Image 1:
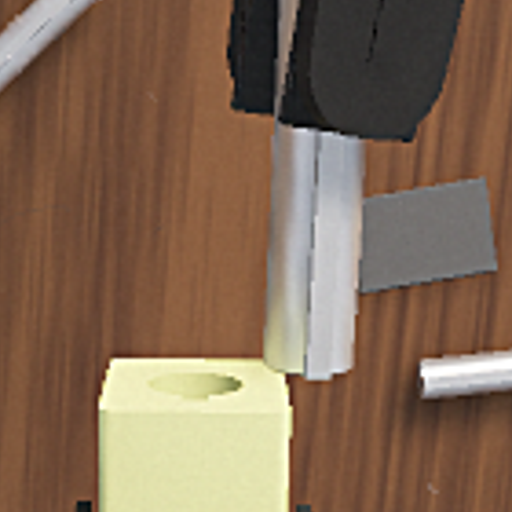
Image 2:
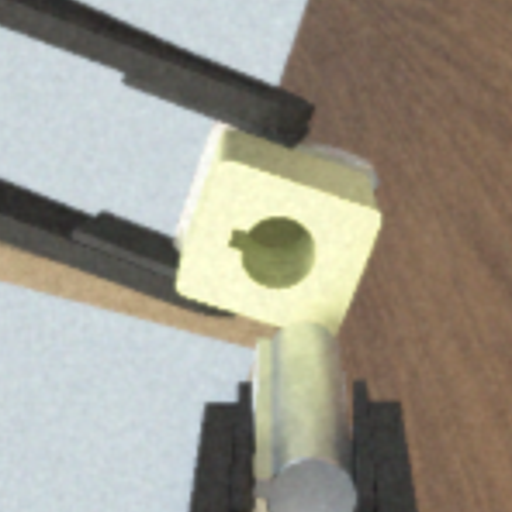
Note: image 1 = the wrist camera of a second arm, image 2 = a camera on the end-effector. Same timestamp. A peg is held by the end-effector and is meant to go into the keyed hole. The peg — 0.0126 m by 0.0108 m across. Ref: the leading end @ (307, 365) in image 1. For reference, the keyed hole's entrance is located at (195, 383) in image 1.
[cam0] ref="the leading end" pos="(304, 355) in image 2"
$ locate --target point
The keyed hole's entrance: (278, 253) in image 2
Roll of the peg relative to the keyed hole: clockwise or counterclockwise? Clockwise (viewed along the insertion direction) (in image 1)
Counterclockwise

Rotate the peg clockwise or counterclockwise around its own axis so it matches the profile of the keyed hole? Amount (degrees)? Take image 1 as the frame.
Clockwise, 7°

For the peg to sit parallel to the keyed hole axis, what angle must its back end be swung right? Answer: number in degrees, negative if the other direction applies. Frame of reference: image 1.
-1

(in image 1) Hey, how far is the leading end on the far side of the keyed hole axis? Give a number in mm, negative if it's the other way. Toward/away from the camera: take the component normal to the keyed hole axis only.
9

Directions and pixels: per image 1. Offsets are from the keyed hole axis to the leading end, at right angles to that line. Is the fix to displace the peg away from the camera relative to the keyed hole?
No
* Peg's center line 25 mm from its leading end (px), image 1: (319, 157)
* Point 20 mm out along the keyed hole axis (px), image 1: (198, 211)
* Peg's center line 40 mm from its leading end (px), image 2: (310, 476)
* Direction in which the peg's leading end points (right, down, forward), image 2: [-0.02, -0.34, 0.94]
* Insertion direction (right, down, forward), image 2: [-0.03, -0.32, 0.95]
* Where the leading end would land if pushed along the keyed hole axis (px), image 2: (303, 354)
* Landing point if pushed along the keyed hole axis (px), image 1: (307, 367)

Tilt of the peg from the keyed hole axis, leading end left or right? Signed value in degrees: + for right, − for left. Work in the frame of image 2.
1

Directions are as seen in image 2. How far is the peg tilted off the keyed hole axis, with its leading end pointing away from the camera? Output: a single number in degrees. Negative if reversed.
-1

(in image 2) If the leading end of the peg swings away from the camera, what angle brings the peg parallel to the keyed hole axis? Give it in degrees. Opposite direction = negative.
1

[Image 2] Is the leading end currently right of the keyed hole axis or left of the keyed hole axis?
Right
